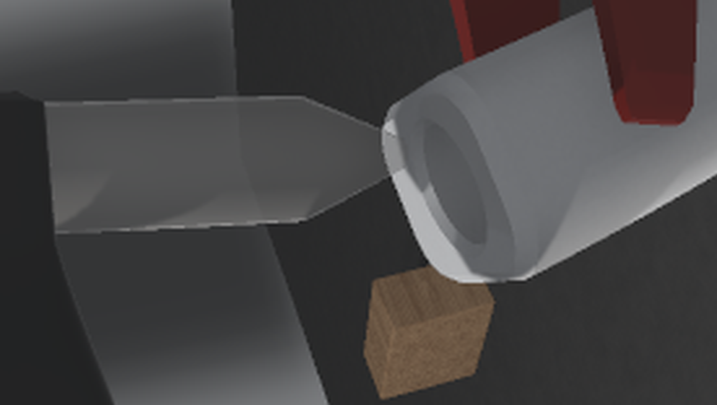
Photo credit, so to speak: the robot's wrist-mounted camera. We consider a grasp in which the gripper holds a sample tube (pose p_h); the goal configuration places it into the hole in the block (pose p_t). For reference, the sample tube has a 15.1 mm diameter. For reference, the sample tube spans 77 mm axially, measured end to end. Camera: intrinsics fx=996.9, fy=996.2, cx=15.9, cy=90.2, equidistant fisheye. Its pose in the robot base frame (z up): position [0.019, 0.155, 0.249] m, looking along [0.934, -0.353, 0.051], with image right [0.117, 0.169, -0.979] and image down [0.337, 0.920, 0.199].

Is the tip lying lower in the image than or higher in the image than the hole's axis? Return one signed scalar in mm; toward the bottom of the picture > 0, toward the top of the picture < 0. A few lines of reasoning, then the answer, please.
Tip at (401, 153), hole at (447, 188)
Gap along the axis ≈ 2.7 mm
Pushed straight in, it lands at (419, 145)
Its miss has a component of 50.9 px toward the top of the picture
Scale that way ≈ 8.11 px/mm
Offset = 50.9 / 8.11 = 6.3 mm
=> -6.3
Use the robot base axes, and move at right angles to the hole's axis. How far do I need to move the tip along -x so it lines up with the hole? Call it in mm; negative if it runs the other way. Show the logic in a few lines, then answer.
Move toward the bottom of the picture ≈ 6.3 mm, along [0.13, 0.98, -0.18]
Move to the far side ≈ -3.0 mm, along [0.99, -0.13, 0.02]
x: 6.3 × 0.13 + -3.0 × 0.99 = -2.2 mm
=> 2.2
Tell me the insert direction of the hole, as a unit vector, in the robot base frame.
[0.00, -0.18, -0.98]
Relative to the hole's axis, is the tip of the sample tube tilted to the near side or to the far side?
Far side
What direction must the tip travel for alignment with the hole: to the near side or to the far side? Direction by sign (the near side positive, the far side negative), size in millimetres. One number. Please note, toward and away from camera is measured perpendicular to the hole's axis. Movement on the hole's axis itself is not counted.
3.0
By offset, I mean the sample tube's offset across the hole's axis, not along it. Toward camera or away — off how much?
3.0 mm away from the camera.
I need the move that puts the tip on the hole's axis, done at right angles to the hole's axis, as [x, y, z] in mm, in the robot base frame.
[-2.1, 6.5, -1.2]
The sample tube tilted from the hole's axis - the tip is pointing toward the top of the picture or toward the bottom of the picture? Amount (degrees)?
18 degrees down
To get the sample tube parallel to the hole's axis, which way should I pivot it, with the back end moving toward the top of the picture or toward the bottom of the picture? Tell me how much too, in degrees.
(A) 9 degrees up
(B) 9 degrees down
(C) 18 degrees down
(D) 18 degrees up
C
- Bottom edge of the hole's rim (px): (471, 248)
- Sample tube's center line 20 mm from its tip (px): (249, 160)
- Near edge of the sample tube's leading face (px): (407, 150)
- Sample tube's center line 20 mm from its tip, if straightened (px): (257, 215)
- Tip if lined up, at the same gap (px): (428, 197)
